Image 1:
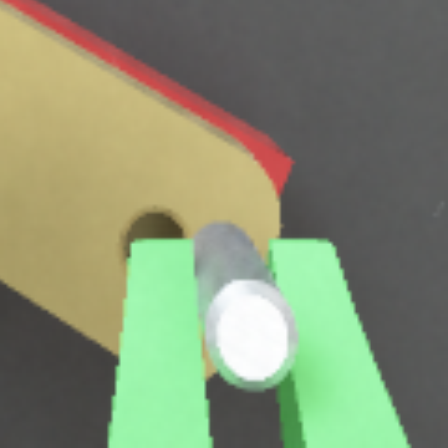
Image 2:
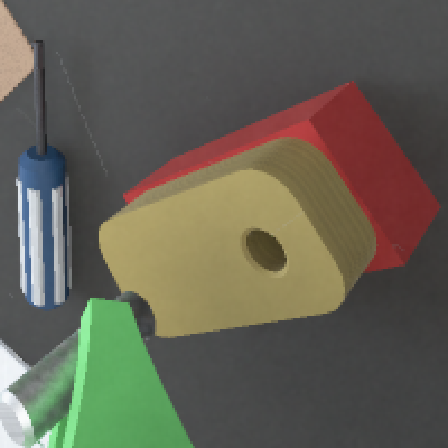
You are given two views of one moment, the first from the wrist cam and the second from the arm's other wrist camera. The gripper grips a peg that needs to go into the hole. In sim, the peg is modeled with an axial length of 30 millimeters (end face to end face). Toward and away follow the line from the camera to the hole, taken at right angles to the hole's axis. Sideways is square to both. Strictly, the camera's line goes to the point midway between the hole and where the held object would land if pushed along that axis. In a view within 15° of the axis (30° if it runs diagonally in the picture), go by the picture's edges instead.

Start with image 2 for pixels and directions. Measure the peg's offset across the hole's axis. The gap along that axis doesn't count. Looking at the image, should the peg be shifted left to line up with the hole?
No
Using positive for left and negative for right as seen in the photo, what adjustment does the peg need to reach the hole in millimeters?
-7.6 mm
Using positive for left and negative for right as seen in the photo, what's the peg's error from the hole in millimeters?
+7.6 mm
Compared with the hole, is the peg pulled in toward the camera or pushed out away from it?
Pulled in
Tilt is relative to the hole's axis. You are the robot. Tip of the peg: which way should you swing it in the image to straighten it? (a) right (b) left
b
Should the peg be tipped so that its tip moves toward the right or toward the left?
Its tip should move toward the left.
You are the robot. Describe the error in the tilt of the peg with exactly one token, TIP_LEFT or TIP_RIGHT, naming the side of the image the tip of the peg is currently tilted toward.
TIP_RIGHT
